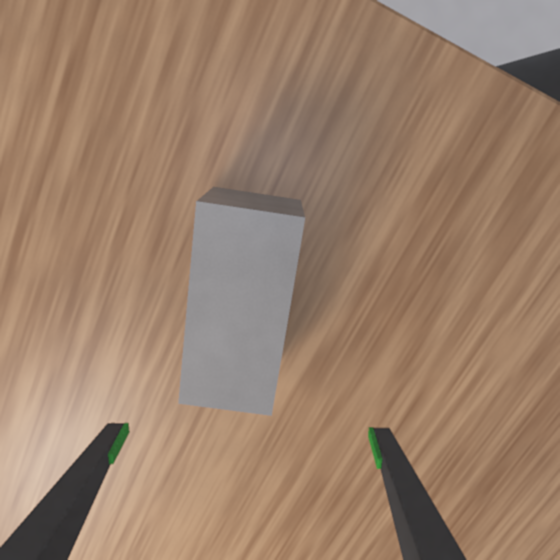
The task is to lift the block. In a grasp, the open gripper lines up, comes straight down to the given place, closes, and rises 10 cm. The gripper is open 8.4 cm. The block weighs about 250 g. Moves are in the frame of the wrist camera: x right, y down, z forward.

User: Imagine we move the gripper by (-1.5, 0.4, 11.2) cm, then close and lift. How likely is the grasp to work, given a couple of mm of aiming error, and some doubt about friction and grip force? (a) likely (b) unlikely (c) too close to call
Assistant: c

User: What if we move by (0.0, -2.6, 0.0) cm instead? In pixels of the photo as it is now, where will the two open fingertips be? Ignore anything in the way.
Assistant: (129, 353) and (368, 357)

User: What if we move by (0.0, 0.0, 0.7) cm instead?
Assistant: (136, 420) and (364, 424)

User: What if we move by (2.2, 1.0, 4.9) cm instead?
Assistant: (212, 413) and (393, 416)

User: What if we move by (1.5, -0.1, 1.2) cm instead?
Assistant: (178, 414) and (399, 418)

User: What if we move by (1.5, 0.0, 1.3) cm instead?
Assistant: (179, 416) and (399, 419)

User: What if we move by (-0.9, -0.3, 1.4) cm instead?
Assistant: (119, 408) and (338, 412)

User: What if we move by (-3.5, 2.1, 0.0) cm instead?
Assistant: (30, 487) and (268, 491)

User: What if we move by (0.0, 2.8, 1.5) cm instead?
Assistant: (142, 487) and (360, 491)
